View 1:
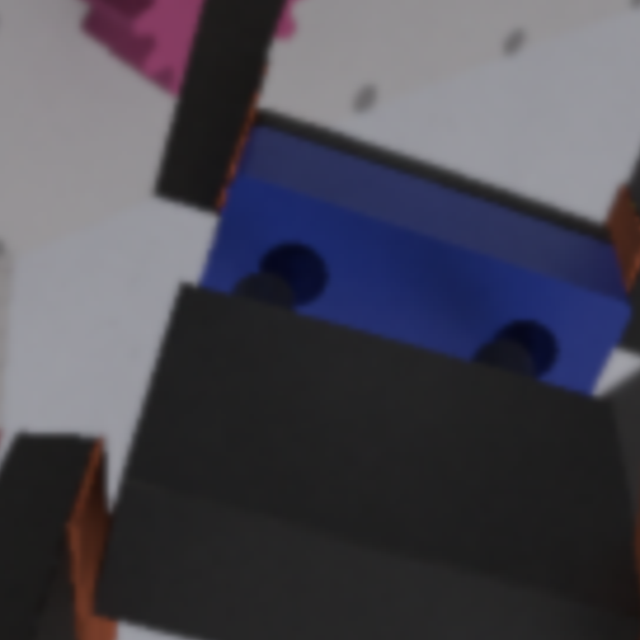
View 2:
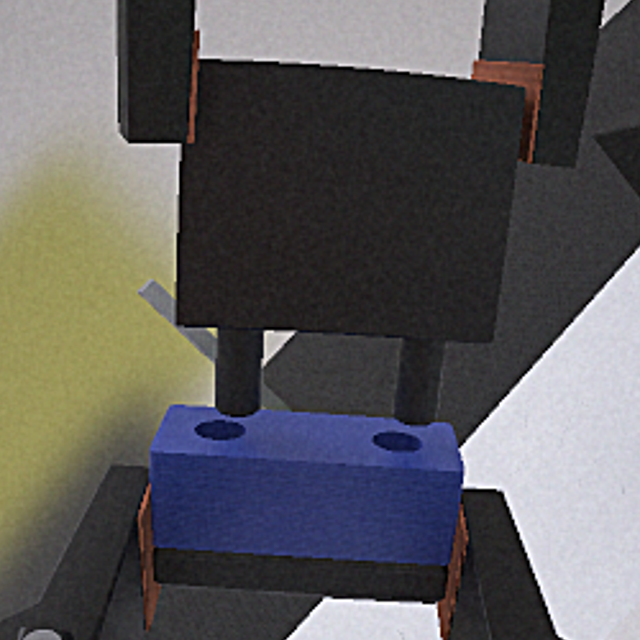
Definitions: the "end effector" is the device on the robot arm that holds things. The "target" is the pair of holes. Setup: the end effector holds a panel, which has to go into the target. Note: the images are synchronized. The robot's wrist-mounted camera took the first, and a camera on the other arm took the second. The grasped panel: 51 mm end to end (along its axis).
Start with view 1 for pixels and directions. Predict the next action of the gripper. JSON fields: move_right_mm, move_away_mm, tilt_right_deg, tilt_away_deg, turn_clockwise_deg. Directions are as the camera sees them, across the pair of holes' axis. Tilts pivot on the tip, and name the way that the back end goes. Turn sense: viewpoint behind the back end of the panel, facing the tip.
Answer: {"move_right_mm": 2.8, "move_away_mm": -1.0, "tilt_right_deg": 0, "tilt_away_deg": 0, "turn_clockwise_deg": 3}

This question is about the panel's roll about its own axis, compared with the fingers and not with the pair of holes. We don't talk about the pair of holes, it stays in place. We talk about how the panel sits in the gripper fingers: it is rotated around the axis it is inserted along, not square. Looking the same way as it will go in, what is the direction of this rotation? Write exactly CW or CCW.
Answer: CW

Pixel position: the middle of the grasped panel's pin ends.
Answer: (382, 332)

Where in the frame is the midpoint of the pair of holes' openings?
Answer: (409, 313)

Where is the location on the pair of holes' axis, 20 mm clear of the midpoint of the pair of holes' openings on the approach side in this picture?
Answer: (407, 402)

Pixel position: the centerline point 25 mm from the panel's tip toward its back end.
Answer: (376, 451)

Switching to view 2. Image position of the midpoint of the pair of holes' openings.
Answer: (309, 435)

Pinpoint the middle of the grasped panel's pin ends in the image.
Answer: (326, 414)

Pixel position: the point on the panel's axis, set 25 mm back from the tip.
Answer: (339, 251)

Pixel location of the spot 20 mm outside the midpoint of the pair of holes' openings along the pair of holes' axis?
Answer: (318, 307)

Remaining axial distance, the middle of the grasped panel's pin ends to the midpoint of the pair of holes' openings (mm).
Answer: 3 mm

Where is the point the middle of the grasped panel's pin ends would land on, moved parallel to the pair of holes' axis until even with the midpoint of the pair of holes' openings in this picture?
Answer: (324, 432)

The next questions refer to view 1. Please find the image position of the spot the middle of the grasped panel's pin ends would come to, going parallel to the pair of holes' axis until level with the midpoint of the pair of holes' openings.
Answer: (383, 320)
